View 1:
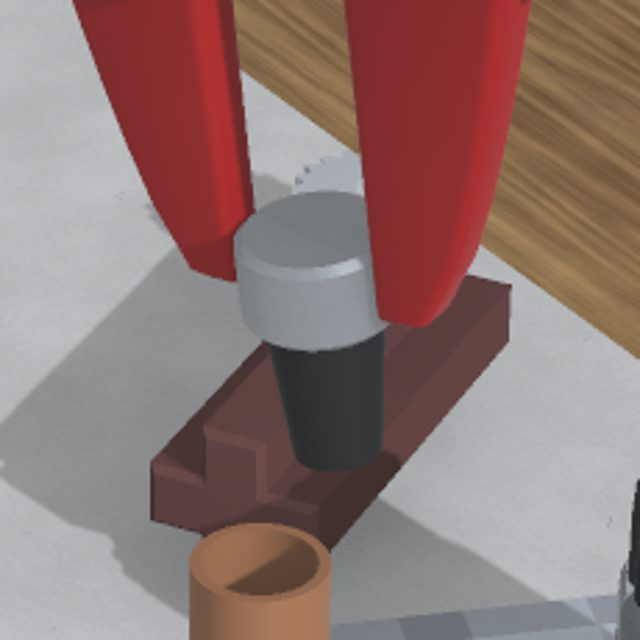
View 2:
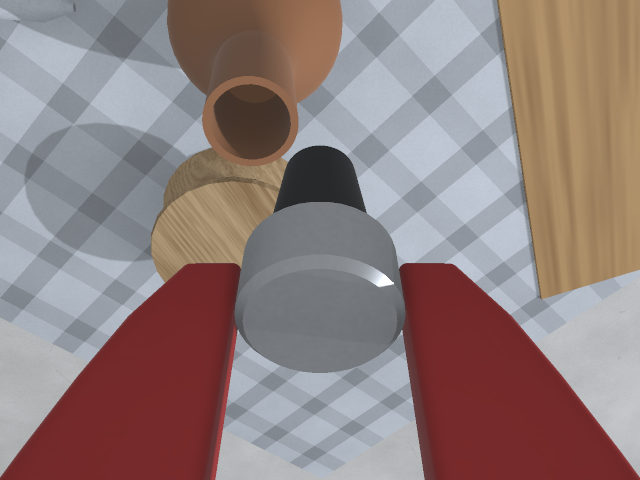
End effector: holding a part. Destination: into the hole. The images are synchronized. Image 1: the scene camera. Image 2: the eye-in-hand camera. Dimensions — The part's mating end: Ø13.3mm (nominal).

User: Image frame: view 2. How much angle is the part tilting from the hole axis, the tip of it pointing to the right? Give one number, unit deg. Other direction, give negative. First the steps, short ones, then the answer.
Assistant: Tip at (319, 176)
20 mm back along its center line: (319, 266)
If it were straight, that would be at (333, 256)
The difference has a component of 13.5 px to the left
At about 8.27 px/mm, that's 13.5 / 8.27 = 1.6 mm
Its back end leans asin(1.6 / 20) = 5° that way, so its tip points to the right
Final answer: +5
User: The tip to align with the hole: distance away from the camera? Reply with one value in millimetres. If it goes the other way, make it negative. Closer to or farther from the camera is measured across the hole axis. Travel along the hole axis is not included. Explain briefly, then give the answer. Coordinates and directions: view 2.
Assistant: View 2: tip at (319, 176), hole at (250, 123)
View 1: tip at (338, 446), hole at (260, 562)
Let g be the gap along the axis, d the offset away from view 2's camera, and s the offset to the right in view 2
s ≈ 10.7 mm
In view 2 it looks 6.9 mm out along the axis: 0.39 g + 0.91 d - 0.12 s = 6.9
In view 1 it looks 13.5 mm out along the axis: 0.83 g - 0.47 d - 0.3 s = 13.5
Solving: g = 20.3 mm, d = 0.3 mm
Final answer: -0.3
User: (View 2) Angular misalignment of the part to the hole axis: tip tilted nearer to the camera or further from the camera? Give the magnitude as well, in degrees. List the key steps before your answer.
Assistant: If it were straight, the part would be seen about 29° from end-on
It's seen about 33° from end-on
Its back end leans 33 - 29 = 4° further from the camera, so its tip points nearer to the camera
Final answer: nearer, 4°
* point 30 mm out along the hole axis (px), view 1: (262, 347)
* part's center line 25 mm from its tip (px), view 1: (318, 262)
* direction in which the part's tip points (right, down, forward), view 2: [0.00, -0.64, 0.77]
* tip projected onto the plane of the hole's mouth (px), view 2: (310, 122)
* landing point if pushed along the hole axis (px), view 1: (334, 590)
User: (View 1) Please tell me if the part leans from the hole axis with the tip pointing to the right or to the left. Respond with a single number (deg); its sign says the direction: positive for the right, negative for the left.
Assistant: +6
